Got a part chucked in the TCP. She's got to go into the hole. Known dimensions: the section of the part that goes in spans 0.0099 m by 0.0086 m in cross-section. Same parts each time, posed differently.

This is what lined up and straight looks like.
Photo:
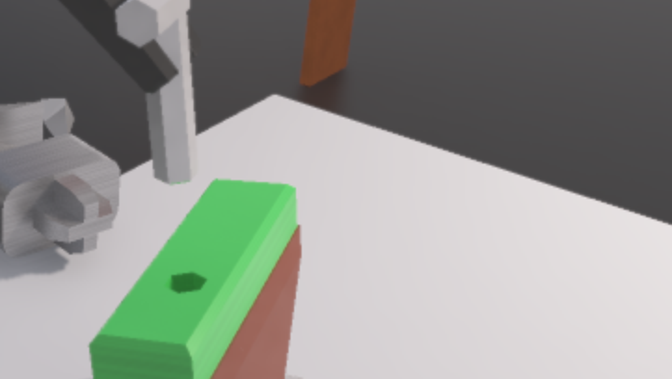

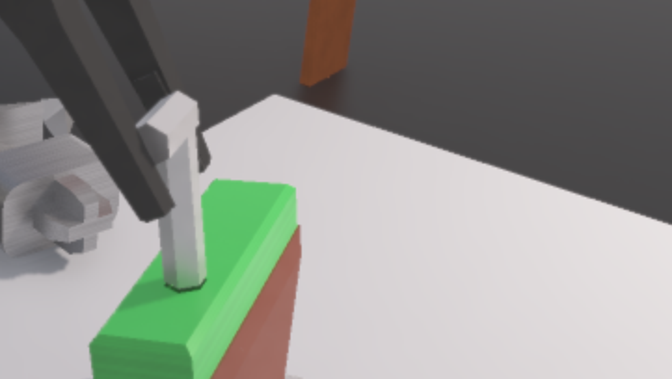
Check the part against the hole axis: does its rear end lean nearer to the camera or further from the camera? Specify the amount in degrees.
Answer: 0°
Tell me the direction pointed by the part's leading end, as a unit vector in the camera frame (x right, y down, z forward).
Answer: [0.09, 0.89, 0.45]

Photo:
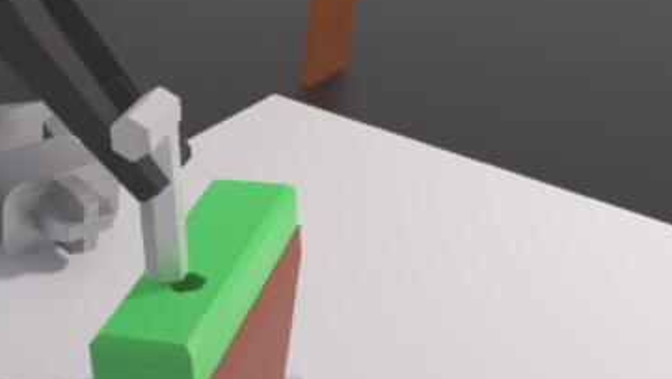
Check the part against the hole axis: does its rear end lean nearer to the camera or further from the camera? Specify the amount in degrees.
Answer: Further, 1°
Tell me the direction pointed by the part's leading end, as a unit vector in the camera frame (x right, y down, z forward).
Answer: [0.09, 0.89, 0.44]

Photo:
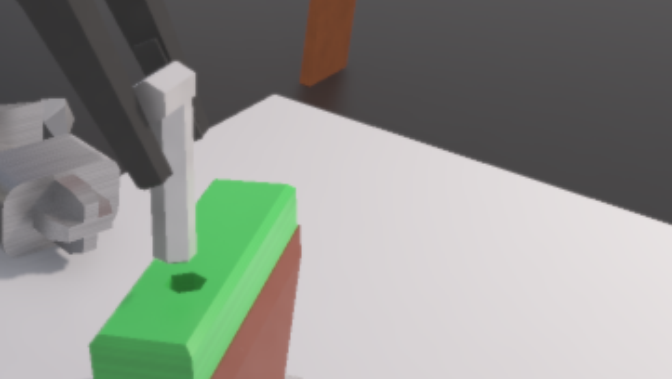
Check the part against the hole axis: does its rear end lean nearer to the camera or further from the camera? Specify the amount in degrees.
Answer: Further, 6°
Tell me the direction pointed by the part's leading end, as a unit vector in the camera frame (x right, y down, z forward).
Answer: [0.04, 0.93, 0.35]

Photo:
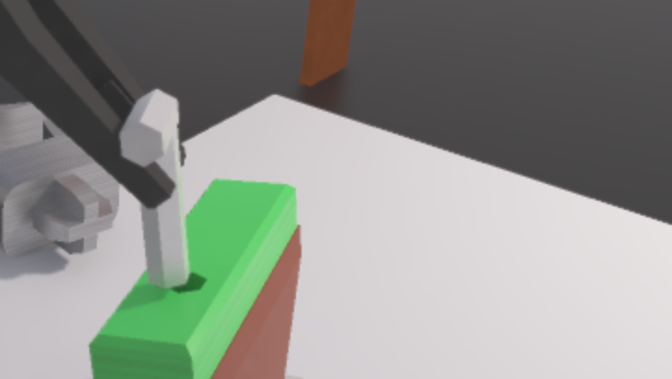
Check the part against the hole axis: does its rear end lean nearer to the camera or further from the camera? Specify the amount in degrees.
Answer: 0°
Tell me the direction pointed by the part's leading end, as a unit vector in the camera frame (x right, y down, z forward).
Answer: [0.09, 0.89, 0.45]

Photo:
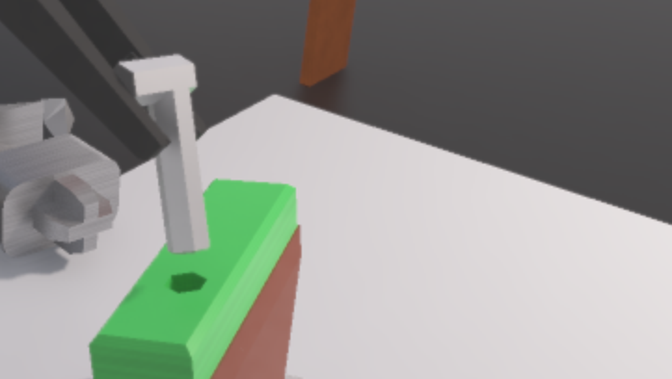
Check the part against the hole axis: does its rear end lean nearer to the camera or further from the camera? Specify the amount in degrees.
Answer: Further, 18°
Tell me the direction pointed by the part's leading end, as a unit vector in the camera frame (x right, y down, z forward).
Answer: [0.14, 0.98, 0.14]
